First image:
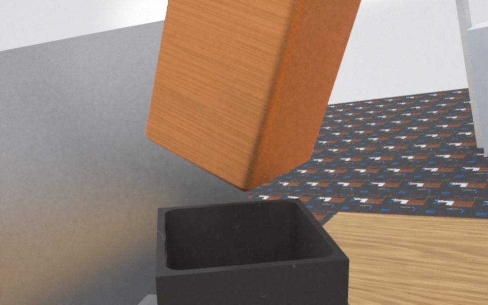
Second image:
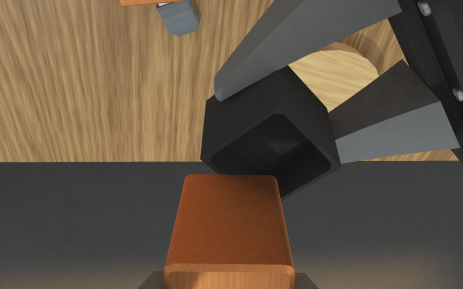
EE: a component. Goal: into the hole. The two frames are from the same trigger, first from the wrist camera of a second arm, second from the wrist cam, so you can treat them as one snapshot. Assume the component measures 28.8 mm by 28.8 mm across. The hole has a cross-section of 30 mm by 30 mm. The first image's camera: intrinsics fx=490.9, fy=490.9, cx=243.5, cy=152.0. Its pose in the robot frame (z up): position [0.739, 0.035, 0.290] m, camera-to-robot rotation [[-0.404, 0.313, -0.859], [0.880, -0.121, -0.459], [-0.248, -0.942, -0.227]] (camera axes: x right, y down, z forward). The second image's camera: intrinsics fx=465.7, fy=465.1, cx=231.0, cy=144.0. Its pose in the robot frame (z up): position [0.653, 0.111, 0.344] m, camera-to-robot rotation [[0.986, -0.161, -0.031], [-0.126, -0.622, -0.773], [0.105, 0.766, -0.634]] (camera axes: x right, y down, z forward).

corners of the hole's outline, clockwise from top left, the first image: (164, 209), (294, 200), (337, 256), (164, 271)
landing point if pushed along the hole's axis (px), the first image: (231, 201)
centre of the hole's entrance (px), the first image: (240, 230)
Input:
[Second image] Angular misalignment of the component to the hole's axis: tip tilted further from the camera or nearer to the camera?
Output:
further
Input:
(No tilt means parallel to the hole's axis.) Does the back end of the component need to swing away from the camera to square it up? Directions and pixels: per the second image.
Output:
Yes
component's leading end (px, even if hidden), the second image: (230, 213)
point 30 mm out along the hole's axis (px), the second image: (276, 234)
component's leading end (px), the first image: (229, 151)
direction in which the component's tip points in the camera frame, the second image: [0.00, -0.36, 0.93]
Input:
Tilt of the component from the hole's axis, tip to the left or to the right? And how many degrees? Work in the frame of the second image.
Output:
1° left
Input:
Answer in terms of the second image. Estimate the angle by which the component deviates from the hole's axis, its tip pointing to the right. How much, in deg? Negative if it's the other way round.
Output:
-1
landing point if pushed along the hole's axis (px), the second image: (231, 187)
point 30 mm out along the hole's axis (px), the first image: (237, 79)
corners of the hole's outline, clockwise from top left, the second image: (206, 159), (279, 110), (335, 166), (264, 207)
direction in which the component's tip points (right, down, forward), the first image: [-0.23, 0.89, 0.39]
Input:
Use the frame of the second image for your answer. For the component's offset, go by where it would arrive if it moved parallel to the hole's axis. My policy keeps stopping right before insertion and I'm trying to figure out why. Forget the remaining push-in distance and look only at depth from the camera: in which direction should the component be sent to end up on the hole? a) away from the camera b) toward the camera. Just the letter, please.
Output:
b
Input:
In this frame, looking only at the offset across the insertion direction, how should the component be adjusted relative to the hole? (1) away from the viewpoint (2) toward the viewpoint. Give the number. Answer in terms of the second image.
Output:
2
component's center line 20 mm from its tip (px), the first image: (250, 67)
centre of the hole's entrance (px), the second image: (271, 163)
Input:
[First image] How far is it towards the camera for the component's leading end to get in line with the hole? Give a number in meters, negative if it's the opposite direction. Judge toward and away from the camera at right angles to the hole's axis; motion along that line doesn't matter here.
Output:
+0.0171
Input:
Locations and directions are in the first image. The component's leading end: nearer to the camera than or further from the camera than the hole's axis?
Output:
further
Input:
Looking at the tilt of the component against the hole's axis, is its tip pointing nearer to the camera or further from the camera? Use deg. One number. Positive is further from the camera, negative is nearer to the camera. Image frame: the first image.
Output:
+11
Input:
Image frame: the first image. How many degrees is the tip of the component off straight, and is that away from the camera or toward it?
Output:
11°, away from the camera
